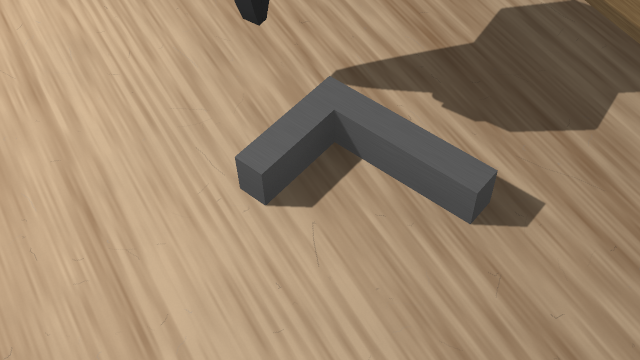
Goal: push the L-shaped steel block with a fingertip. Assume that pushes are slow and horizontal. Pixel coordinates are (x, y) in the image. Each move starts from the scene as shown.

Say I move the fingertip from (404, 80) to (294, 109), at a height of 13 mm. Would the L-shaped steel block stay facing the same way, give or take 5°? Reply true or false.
false

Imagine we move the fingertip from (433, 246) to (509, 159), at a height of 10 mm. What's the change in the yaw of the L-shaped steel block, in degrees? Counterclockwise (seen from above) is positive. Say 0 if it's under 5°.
31

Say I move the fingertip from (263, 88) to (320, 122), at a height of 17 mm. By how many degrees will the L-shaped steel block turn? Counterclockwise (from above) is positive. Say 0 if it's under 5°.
0

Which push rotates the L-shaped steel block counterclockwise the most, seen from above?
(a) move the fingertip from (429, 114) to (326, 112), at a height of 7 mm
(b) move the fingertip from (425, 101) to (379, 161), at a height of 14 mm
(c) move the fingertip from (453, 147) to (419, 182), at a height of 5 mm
(a)
